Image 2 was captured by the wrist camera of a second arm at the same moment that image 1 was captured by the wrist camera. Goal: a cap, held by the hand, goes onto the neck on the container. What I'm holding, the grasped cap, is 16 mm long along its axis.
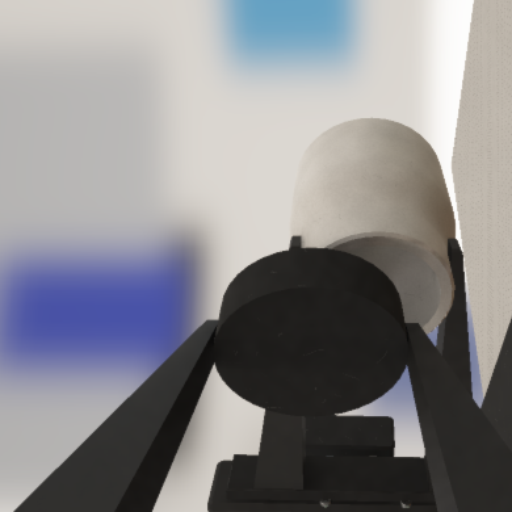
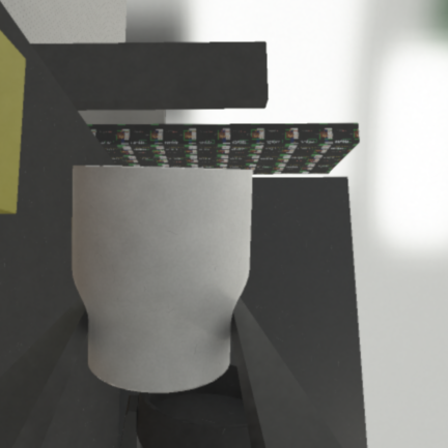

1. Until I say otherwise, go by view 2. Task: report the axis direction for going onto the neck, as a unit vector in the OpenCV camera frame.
[0.03, -1.00, -0.06]
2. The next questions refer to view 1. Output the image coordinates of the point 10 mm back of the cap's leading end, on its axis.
[311, 340]
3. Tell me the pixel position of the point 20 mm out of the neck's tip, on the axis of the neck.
[379, 341]
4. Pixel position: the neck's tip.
[376, 297]
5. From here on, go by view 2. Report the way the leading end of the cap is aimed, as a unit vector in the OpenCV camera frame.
[0.06, -1.00, -0.01]
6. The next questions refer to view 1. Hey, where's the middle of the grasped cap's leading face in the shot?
[312, 316]
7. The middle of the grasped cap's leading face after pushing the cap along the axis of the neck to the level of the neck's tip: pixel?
[314, 289]
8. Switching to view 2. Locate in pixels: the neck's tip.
[159, 359]
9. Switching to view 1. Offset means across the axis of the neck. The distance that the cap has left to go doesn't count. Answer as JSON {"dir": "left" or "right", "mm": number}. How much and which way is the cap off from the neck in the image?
{"dir": "left", "mm": 21}
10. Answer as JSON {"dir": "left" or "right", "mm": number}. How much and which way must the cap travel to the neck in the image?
{"dir": "right", "mm": 21}
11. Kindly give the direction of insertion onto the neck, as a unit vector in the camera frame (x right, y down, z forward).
[0.01, -0.53, 0.85]
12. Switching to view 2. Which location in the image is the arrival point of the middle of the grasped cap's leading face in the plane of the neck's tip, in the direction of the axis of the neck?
[214, 357]
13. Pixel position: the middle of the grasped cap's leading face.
[213, 388]
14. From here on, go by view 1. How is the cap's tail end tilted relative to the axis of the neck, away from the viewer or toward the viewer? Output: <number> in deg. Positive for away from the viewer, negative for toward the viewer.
2.8
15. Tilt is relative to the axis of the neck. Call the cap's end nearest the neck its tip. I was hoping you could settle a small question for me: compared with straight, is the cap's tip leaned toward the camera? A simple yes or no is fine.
Yes
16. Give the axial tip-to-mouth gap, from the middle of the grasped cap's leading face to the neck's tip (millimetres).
12
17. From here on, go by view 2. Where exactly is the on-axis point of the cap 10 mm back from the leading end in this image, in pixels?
[212, 414]
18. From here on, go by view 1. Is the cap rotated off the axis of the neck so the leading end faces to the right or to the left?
left
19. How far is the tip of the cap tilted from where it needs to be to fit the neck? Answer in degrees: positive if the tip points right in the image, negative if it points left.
-2.0°
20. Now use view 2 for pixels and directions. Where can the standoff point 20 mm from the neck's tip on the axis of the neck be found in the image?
[158, 411]
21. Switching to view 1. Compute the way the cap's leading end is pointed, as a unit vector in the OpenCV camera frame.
[-0.03, -0.57, 0.82]
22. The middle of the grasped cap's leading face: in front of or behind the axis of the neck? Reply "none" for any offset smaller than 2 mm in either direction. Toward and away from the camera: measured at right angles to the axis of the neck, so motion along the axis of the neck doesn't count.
in front
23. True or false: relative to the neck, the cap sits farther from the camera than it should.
False
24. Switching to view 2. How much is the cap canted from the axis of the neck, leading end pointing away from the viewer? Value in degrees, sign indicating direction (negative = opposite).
2.8
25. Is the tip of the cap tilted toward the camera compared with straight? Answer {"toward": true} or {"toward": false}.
{"toward": false}
